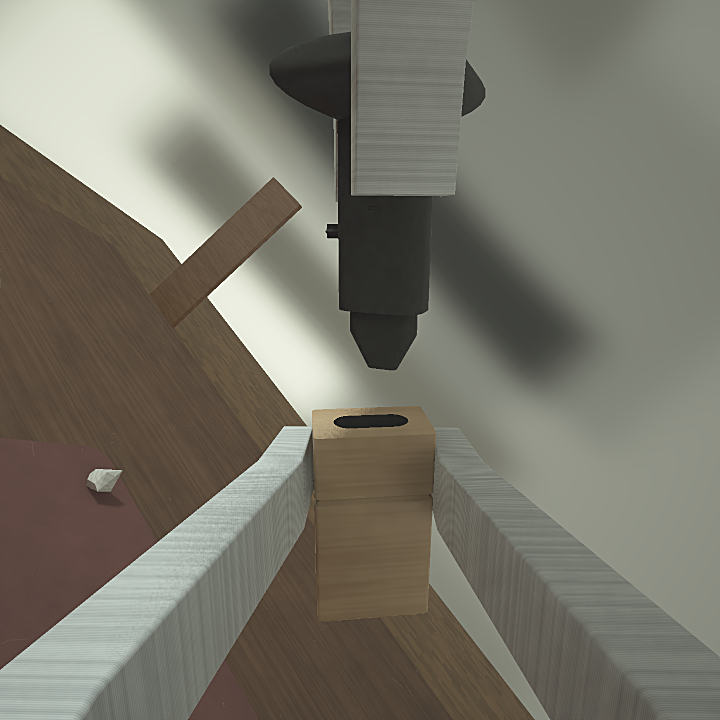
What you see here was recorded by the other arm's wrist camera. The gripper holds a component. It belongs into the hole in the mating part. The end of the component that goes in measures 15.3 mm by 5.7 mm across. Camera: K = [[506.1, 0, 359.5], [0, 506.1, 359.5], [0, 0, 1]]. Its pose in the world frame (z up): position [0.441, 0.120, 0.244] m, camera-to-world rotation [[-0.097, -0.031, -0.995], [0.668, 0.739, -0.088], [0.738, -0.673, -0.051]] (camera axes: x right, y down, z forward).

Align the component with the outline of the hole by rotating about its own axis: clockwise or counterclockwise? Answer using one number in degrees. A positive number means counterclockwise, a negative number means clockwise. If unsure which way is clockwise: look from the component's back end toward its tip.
29
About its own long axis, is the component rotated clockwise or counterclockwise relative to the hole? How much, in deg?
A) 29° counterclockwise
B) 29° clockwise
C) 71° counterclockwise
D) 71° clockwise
B
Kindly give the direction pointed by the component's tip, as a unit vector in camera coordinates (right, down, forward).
[0.00, 0.96, 0.27]
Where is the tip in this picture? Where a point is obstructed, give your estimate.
x=382, y=367
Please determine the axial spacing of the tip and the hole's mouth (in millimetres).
11.8 mm
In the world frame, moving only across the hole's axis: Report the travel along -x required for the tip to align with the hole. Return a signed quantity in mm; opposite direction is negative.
-2.9
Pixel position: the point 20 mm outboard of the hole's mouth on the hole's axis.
x=371, y=334
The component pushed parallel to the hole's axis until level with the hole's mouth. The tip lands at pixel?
x=381, y=416
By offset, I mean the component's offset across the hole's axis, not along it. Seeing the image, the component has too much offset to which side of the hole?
The right
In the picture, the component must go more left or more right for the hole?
More left
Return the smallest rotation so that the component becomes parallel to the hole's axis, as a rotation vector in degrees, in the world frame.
[0, 0, 0]
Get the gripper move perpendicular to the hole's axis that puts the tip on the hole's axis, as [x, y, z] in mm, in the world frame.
[2.9, -0.9, -2.2]
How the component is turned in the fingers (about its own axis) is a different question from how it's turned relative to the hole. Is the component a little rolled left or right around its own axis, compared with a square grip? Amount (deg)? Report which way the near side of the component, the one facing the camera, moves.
left, 29°
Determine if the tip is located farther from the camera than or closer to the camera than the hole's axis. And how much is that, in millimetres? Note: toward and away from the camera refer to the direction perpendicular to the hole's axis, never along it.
farther, 2.8 mm
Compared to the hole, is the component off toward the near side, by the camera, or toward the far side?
Toward the far side, 2.8 mm.
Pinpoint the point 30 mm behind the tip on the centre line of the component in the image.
x=384, y=230
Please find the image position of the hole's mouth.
x=371, y=421
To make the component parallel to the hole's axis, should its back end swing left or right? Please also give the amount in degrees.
0°
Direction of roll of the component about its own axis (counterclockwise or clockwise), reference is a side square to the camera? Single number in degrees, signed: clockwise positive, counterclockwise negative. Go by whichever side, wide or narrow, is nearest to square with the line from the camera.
20
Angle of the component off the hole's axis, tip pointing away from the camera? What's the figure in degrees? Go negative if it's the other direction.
0
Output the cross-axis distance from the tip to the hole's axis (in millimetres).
3.7 mm
